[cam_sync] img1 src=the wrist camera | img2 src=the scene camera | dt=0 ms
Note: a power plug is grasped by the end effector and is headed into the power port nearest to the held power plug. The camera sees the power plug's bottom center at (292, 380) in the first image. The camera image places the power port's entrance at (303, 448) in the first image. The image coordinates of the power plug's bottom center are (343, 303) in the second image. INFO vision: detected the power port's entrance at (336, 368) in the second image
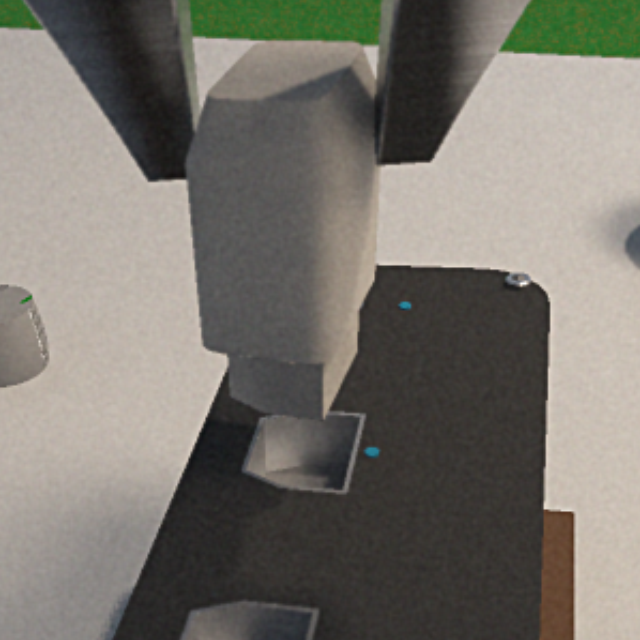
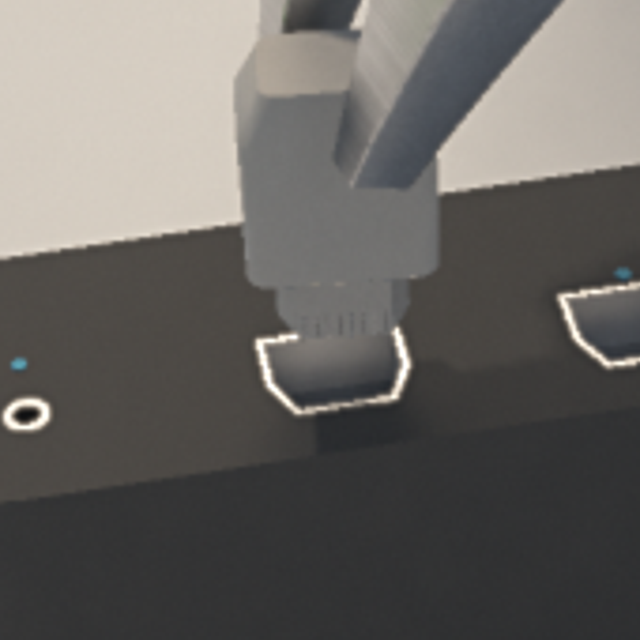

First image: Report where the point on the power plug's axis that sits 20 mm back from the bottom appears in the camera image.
(289, 230)
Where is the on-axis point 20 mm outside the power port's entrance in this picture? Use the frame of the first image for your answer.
(302, 318)
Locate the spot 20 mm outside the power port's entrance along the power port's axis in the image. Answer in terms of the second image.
(330, 247)
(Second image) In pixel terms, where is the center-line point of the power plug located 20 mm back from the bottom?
(337, 177)
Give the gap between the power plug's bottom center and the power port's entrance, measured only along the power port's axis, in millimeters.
11.7 mm
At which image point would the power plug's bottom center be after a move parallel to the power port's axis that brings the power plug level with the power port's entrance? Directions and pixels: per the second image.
(346, 373)
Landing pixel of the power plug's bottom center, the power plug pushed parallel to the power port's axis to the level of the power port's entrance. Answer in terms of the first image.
(293, 452)
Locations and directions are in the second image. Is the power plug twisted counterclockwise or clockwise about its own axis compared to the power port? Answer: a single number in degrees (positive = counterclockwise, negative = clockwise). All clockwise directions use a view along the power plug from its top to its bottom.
-7
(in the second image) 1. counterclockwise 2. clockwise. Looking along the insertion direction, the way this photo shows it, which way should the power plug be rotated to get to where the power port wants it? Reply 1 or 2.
1
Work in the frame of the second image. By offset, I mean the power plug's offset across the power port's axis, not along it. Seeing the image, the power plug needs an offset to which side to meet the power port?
The left
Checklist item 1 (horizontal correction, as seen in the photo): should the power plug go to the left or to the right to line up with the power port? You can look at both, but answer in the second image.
Left
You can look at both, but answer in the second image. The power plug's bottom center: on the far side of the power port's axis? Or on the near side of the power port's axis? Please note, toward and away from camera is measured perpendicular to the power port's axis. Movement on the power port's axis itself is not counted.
near side
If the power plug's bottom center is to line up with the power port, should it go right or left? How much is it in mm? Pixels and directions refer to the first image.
right, 1.4 mm
